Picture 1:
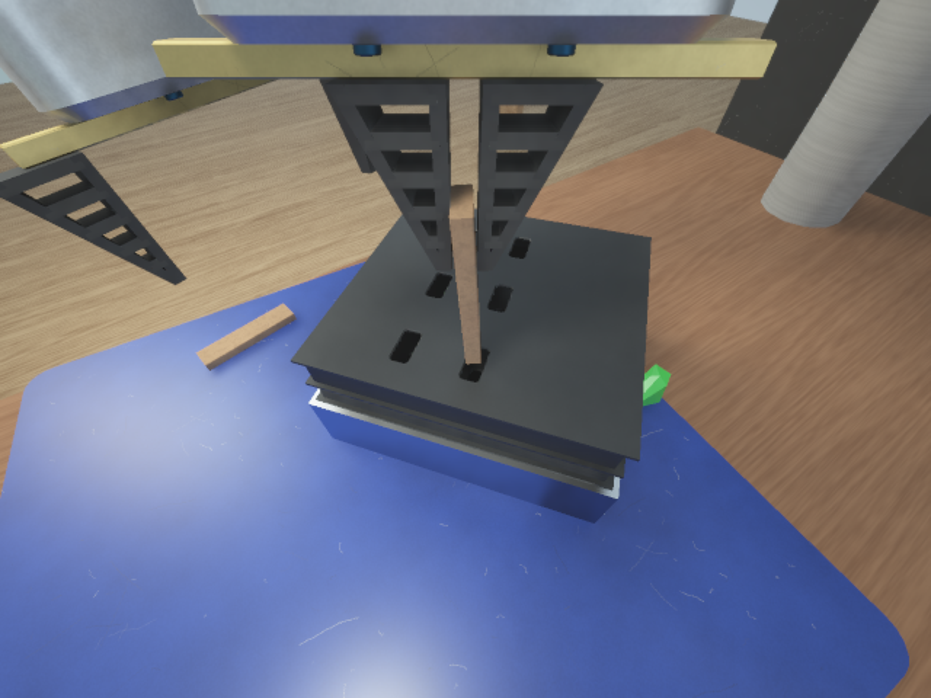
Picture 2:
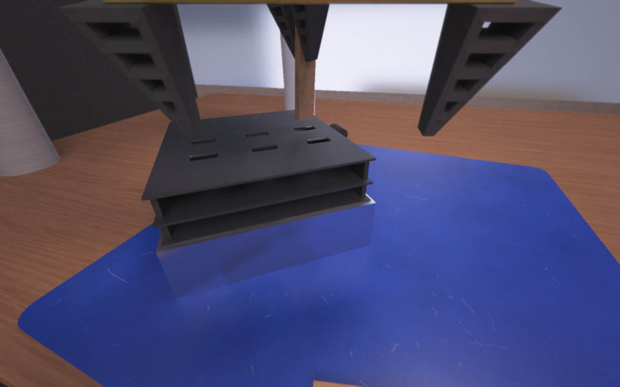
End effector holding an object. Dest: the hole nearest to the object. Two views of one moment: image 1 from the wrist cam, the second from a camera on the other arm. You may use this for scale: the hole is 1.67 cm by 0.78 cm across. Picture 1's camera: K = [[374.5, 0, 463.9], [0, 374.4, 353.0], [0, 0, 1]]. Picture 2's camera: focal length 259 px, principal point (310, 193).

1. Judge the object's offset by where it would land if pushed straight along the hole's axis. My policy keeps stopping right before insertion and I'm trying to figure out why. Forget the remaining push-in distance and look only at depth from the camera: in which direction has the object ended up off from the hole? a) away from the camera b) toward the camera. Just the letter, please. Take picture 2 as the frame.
b
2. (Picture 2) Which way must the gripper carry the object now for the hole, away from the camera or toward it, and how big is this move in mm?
Away from the camera, 1 mm.
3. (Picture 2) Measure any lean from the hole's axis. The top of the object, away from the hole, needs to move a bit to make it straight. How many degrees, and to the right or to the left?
2.8° to the left
